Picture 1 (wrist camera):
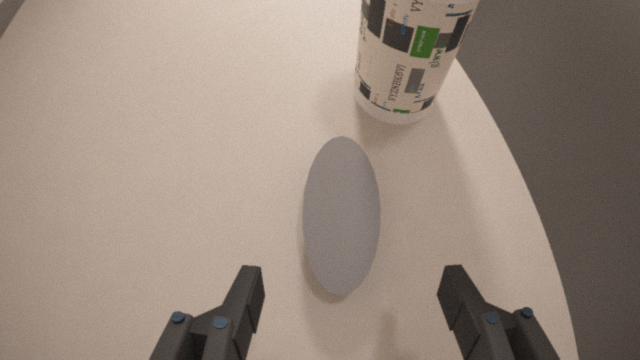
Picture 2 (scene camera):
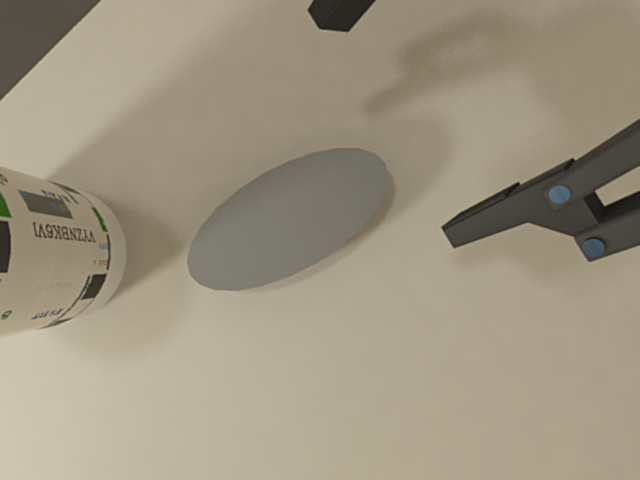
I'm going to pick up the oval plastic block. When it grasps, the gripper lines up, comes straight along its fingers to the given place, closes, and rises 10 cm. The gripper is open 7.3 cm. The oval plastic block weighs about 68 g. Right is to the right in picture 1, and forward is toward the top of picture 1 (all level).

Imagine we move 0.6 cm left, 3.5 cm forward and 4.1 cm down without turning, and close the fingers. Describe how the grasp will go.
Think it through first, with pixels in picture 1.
Open fingertips: [270, 223] and [400, 224]
Their height above the table: 2.8 cm
Way in: clear.
Between the pads: nothing. They close 0.3 cm short of it.
Answer: The fingers miss it, and close on air.

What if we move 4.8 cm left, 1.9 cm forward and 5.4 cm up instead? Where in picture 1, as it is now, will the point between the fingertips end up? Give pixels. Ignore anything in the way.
[181, 195]

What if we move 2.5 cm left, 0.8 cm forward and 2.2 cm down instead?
[296, 269]
